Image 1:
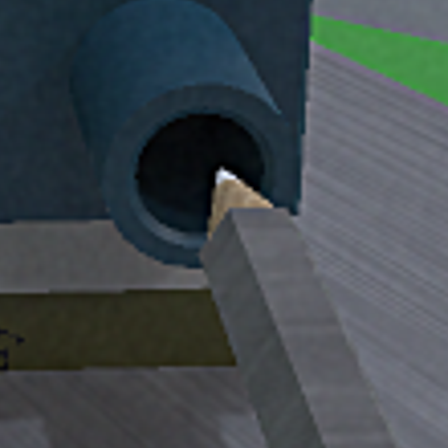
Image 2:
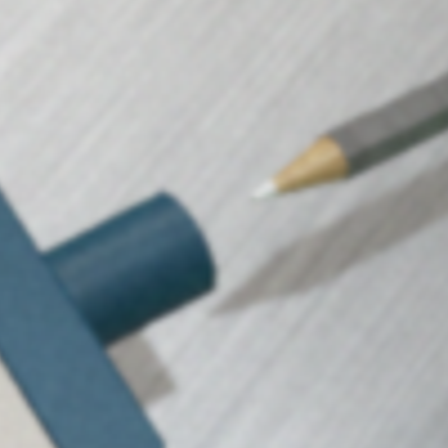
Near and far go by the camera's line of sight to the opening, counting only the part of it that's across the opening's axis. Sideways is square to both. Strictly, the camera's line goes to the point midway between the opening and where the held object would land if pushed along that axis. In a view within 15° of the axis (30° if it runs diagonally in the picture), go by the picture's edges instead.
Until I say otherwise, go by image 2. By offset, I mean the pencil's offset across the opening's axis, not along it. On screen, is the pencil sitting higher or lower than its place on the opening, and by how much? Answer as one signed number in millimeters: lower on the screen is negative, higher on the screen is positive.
+1.2 mm
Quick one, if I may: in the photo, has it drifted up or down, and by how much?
Up, 1.2 mm
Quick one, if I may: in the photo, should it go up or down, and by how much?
Down, 1.2 mm
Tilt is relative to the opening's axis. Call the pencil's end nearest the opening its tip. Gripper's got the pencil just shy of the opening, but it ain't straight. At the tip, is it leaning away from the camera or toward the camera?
Toward
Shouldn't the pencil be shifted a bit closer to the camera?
No
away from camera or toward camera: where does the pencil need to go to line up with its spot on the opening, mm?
away from camera, 4.4 mm
